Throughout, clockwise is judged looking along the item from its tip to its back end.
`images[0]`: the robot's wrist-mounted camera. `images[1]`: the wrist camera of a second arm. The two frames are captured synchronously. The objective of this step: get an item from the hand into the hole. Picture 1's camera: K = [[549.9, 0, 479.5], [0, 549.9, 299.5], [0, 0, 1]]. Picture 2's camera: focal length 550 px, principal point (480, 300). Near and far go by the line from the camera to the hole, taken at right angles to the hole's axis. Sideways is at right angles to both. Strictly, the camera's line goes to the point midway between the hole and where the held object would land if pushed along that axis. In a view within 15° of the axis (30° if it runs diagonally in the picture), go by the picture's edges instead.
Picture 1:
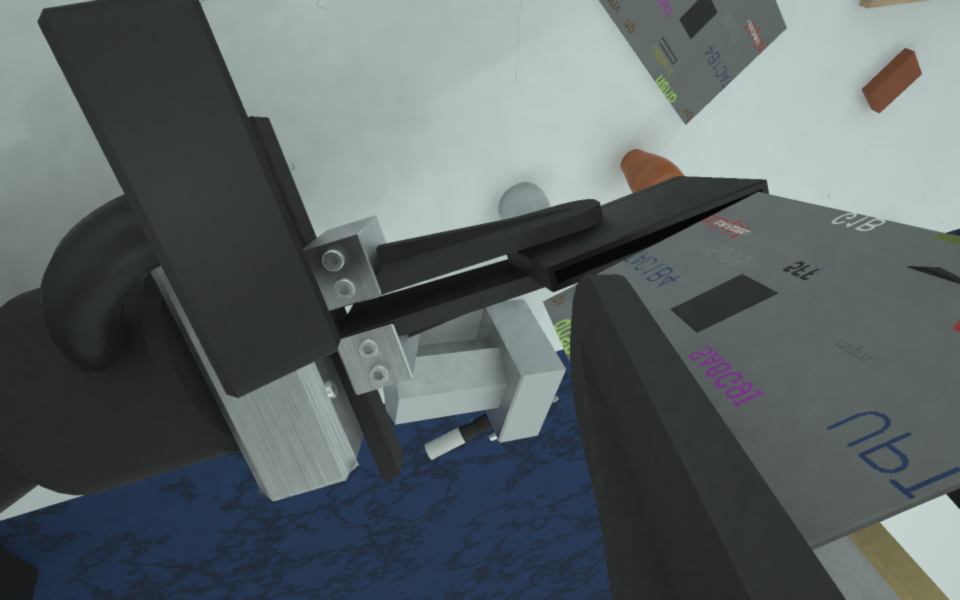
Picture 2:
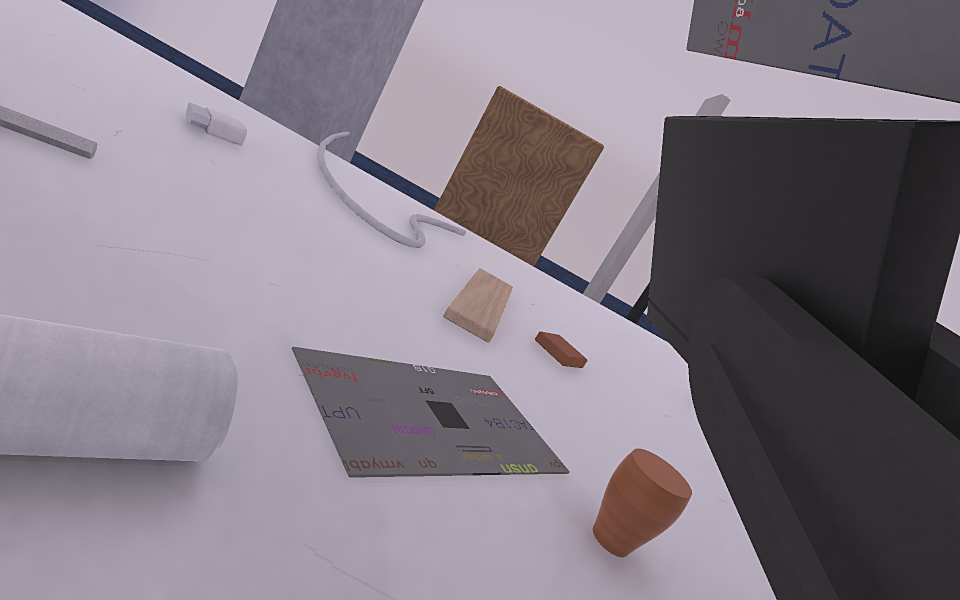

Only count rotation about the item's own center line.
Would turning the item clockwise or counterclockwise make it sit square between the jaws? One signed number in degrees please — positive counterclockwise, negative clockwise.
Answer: +27
